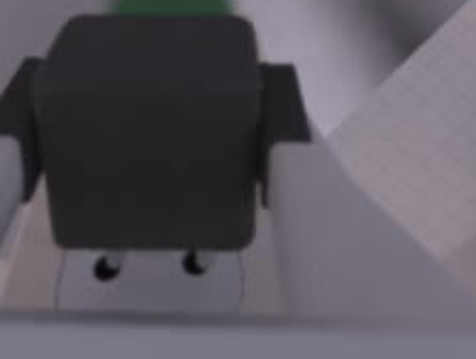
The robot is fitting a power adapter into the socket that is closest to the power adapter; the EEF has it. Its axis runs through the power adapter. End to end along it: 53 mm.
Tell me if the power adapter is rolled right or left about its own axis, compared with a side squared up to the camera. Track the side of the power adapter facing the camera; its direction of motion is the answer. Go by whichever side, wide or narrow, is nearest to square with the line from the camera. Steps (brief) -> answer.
Across its tip, its midline runs from (107, 259) to (215, 260)
Square to the camera, that would run from (106, 267) to (215, 252)
So it's rolled about 9° left
Answer: Left
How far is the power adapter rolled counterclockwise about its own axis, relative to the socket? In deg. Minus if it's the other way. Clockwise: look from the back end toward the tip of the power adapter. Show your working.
Across its tip, its midline runs from (107, 259) to (215, 260)
Matched to the socket, that would run from (106, 263) to (215, 255)
So it's rolled about 5° clockwise
Answer: -5
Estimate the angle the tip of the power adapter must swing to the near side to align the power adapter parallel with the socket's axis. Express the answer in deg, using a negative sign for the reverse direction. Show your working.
If it were straight, the power adapter would be seen about 38° from end-on
It's seen about 37° from end-on
Its back end leans 38 - 37 = 1° to the near side, so its tip points to the far side
Answer: +1
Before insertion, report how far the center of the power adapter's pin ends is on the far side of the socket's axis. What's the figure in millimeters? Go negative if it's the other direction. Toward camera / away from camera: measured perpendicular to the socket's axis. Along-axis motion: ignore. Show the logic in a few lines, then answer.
Tip at (161, 259), socket at (151, 264)
Gap along the axis ≈ 2.8 mm
Pushed straight in, it lands at (161, 269)
Its miss has a component of 5.8 px to the near side
Scale that way ≈ 4.59 px/mm
Offset = 5.8 / 4.59 = 1.3 mm
Answer: -1.3
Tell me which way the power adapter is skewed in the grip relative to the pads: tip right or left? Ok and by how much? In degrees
1 degree right
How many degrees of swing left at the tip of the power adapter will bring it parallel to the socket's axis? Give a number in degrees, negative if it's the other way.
+1
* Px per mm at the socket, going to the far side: 4.5
